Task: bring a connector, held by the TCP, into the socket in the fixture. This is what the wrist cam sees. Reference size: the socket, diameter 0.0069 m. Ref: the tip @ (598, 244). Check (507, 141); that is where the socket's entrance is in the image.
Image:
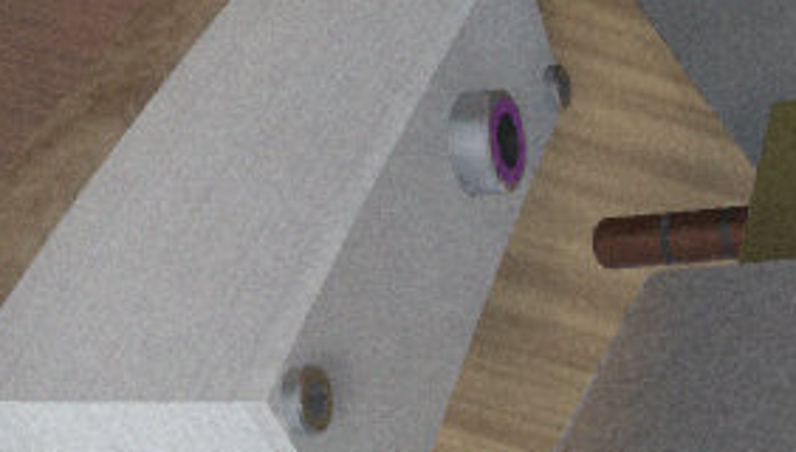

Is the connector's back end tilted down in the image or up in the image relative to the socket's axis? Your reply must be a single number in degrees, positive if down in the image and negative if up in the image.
0.0

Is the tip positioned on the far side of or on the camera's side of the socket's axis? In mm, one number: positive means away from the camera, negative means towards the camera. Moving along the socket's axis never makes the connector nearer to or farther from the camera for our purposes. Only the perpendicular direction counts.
3

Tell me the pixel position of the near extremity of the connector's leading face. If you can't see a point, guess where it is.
(592, 245)

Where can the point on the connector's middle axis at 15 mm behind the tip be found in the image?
(715, 234)

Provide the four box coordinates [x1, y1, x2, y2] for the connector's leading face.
[592, 226, 604, 262]

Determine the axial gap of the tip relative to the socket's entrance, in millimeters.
9 mm

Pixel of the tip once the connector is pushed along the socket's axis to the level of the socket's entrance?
(528, 249)

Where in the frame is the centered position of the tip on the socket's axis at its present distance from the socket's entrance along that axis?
(578, 134)

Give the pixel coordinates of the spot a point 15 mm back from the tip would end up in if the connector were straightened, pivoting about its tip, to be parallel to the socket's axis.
(715, 234)
